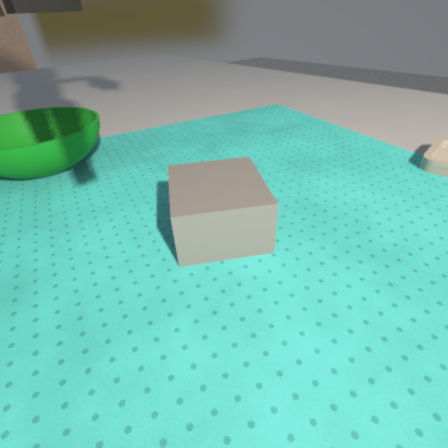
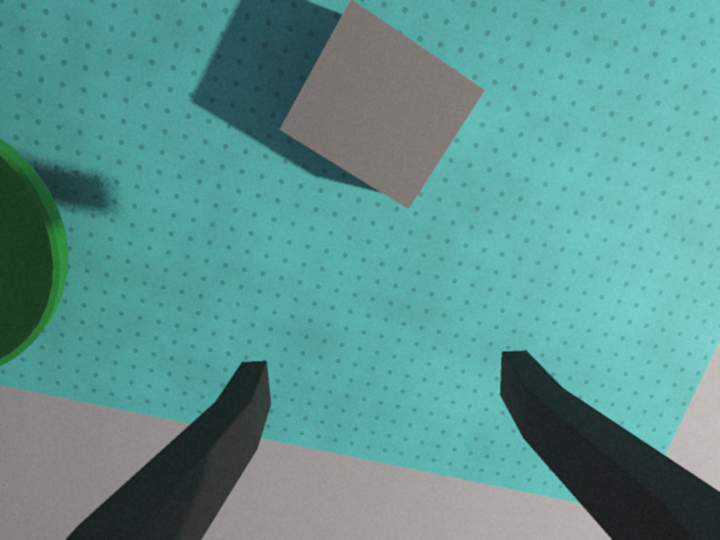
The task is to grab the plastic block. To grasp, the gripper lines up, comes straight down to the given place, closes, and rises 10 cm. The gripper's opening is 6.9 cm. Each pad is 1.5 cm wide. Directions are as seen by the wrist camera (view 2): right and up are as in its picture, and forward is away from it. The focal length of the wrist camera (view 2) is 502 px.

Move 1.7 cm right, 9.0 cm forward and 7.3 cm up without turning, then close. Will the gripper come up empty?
Yes
